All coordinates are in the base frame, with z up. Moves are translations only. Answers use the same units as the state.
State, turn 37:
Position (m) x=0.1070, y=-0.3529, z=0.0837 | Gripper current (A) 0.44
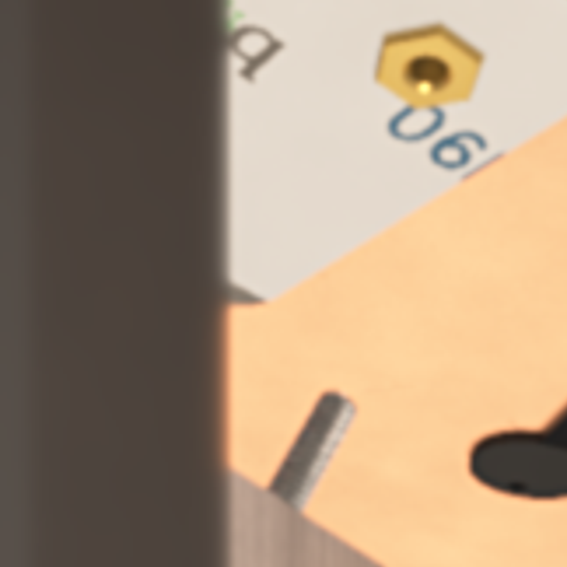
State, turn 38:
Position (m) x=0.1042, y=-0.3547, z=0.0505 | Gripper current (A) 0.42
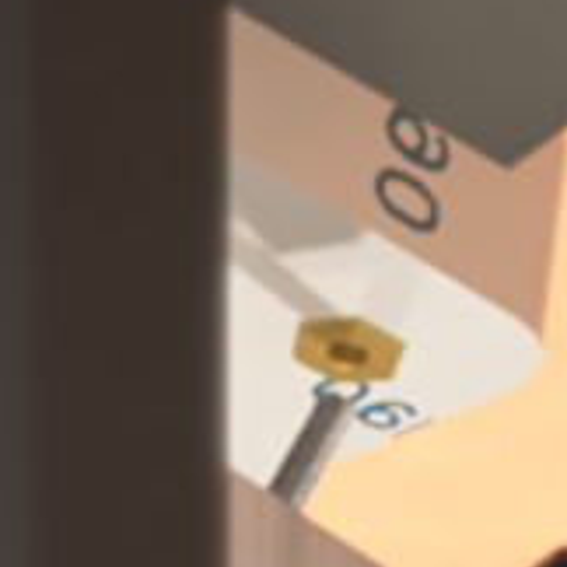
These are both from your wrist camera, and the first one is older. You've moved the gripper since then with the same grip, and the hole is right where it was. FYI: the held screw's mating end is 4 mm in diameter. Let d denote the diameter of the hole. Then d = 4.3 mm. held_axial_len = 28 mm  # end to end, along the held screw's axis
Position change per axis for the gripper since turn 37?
x=-0.0028, y=-0.0018, z=-0.0332
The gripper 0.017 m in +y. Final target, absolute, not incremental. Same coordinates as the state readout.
x=0.1042, y=-0.3377, z=0.0505
